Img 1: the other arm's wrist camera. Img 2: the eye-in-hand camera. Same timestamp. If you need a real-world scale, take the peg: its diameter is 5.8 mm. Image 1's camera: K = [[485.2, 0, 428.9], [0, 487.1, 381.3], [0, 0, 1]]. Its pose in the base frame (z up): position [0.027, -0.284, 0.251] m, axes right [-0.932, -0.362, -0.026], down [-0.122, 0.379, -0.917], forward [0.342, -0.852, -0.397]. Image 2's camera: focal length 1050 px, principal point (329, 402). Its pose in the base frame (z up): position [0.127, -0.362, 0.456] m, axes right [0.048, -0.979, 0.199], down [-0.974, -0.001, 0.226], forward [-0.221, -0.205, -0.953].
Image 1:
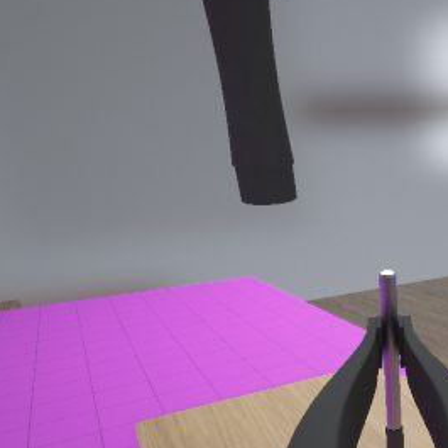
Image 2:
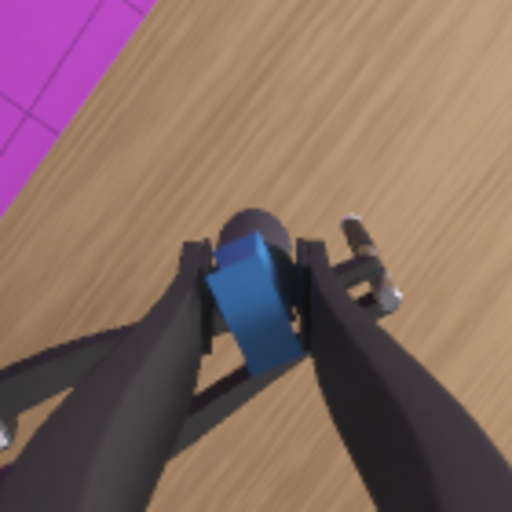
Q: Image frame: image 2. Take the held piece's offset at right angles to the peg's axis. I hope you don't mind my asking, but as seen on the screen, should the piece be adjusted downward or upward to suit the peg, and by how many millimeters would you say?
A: Downward, 18.2 mm
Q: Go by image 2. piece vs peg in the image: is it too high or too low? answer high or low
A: high
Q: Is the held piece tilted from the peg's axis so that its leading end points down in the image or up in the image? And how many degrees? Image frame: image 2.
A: Down, 1°
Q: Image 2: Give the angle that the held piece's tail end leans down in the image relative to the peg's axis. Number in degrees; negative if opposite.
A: -1
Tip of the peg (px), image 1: (387, 272)
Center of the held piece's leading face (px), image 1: (269, 199)
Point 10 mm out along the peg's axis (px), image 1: (386, 241)
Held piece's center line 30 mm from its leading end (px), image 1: (245, 55)
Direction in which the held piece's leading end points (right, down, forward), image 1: [0.00, 0.85, 0.52]
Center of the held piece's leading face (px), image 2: (253, 242)
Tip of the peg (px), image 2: (389, 300)
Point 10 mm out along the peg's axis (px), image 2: (394, 309)
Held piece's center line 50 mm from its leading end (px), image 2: (255, 290)
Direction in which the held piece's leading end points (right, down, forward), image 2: [-0.07, -0.29, 0.95]
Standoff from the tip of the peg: 27.6 mm
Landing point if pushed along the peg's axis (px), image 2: (255, 222)
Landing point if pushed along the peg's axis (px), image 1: (286, 302)
